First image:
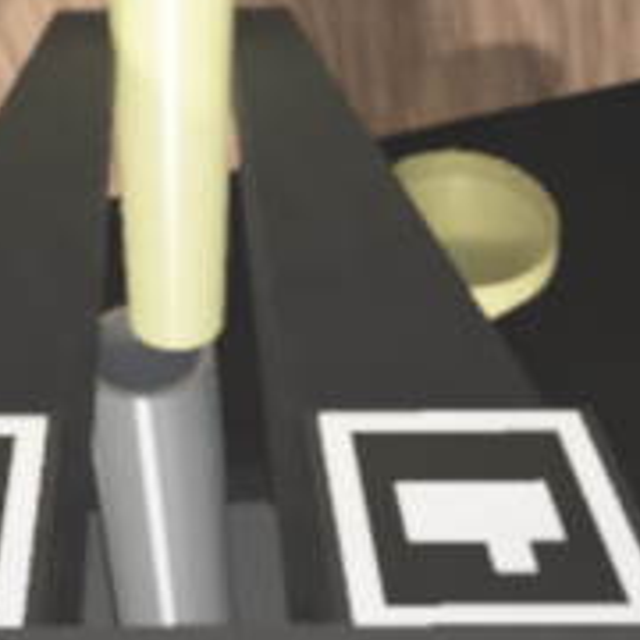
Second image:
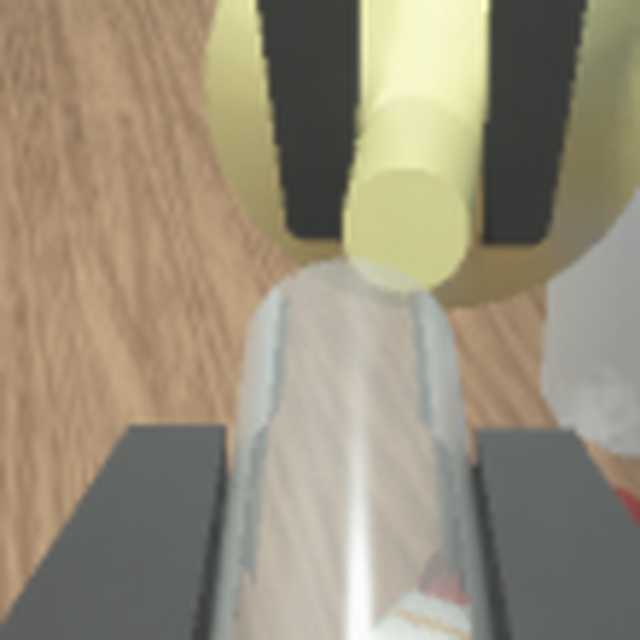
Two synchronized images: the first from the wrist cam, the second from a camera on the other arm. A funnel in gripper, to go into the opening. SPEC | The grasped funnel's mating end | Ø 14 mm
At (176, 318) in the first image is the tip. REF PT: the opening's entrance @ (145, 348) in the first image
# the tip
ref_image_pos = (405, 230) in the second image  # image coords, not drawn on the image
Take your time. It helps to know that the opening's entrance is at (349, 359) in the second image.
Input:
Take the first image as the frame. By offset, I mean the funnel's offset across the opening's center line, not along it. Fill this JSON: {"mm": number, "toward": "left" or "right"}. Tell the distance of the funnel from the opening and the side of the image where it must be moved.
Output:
{"mm": 4.3, "toward": "left"}
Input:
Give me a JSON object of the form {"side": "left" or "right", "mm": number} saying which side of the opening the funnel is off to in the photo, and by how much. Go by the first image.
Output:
{"side": "right", "mm": 4.3}
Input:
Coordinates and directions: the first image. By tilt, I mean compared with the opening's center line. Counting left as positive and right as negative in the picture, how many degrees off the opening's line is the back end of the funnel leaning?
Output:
-4°
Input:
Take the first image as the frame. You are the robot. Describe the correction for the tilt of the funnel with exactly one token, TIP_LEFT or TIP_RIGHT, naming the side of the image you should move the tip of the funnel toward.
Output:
TIP_RIGHT
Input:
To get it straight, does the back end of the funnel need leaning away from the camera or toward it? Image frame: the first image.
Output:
Toward the camera
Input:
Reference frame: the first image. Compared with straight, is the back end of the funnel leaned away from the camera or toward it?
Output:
Away from the camera
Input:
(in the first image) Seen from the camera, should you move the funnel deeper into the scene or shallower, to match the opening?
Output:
Deeper
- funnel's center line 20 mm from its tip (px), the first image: (174, 175)
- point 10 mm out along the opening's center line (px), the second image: (349, 318)
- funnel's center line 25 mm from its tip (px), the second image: (416, 175)
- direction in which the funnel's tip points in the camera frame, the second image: [-0.07, 0.30, -0.95]
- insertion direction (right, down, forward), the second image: [0.00, 0.39, -0.92]
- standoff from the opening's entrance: 11.5 mm
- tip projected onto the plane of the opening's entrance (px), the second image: (409, 273)
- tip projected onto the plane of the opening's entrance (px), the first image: (184, 389)
